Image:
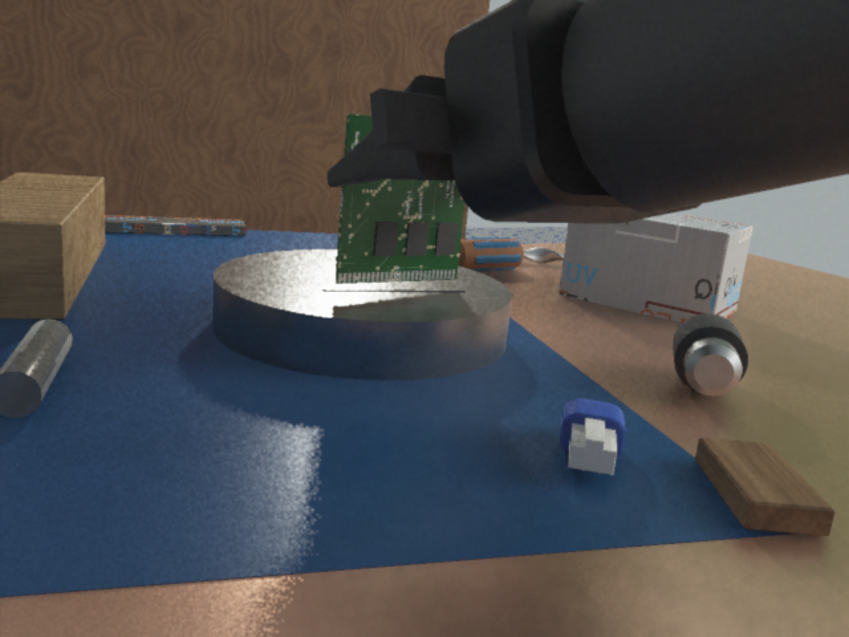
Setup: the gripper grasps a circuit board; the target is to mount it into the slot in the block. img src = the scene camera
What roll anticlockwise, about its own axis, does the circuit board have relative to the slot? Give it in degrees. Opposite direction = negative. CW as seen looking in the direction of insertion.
+19

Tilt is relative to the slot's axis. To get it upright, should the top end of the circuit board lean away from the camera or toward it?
toward

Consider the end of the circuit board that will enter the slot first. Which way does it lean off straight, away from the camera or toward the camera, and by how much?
Toward the camera, 2°

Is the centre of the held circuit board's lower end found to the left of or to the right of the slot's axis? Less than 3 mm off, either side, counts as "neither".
neither
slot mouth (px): (396, 291)
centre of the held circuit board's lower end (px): (398, 281)
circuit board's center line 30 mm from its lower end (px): (406, 201)
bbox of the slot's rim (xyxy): [321, 289, 467, 292]
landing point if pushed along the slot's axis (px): (397, 292)
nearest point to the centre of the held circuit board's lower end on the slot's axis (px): (397, 280)
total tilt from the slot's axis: 2°
